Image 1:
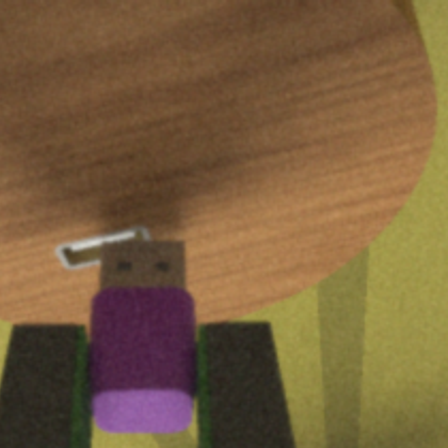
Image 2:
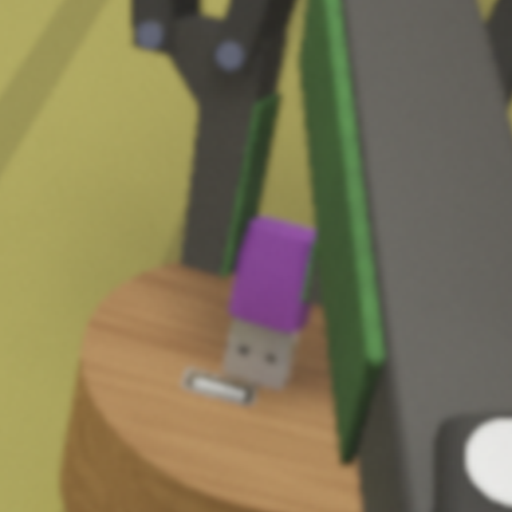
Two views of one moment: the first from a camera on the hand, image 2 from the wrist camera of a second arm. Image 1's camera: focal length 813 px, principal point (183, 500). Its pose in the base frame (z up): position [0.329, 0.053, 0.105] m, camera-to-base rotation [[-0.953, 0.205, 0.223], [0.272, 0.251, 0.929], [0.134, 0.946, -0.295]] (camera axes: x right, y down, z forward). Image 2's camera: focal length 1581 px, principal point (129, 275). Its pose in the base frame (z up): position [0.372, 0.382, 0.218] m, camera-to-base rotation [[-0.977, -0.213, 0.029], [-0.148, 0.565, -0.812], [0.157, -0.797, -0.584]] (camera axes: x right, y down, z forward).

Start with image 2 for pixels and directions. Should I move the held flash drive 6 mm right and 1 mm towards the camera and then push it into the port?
Not yet. That move goes the wrong way. Swing the held flash drive's rear end 3° right and 16° towards the camera, pivoting on its tip. Turn it 12° counterclockwise, as seen from its rear end. Shift the held flash drive 6 mm left and 1 mm towards the camera. Then slide it straight in.
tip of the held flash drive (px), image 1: (143, 251)
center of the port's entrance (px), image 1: (104, 248)
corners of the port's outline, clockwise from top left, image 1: (59, 248), (141, 229), (148, 248), (70, 266)
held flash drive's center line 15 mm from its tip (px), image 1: (143, 327)
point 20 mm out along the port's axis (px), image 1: (119, 369)
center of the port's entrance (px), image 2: (219, 387)
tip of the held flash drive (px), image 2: (255, 378)
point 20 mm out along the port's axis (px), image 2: (240, 303)
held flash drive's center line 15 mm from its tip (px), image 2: (270, 304)
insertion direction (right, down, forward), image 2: [-0.16, 0.80, 0.58]
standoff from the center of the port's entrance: 3 mm
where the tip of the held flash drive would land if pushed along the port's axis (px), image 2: (252, 391)
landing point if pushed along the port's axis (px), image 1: (141, 233)

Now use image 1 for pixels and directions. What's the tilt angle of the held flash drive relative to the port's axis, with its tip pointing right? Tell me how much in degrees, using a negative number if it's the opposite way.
+6
